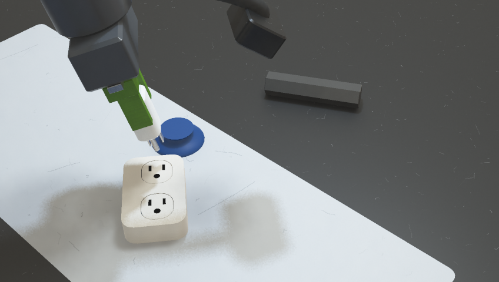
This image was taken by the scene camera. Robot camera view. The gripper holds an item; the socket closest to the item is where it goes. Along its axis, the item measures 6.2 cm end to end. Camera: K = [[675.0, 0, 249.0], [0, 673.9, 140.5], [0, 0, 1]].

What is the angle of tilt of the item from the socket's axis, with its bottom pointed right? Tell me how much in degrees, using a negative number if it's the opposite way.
14
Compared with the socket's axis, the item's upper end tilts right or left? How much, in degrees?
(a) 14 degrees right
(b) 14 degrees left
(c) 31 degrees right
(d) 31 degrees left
b
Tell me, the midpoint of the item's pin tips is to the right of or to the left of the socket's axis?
right
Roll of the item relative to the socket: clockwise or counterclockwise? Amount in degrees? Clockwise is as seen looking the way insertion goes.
counterclockwise, 2 degrees
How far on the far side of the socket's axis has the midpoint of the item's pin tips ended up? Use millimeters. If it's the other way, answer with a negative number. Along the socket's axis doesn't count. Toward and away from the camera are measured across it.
9.2
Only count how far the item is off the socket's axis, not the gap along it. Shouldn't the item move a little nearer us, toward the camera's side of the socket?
Yes
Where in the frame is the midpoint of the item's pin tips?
[157, 145]
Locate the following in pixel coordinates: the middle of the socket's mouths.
[156, 171]
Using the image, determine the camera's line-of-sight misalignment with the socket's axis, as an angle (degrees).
47 degrees
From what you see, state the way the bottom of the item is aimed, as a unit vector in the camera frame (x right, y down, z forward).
[0.27, 0.73, 0.63]
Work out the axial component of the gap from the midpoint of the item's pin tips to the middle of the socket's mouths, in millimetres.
23.6 mm
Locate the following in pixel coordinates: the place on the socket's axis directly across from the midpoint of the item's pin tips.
[153, 153]
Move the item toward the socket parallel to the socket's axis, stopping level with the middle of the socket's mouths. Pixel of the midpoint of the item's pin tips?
[160, 164]
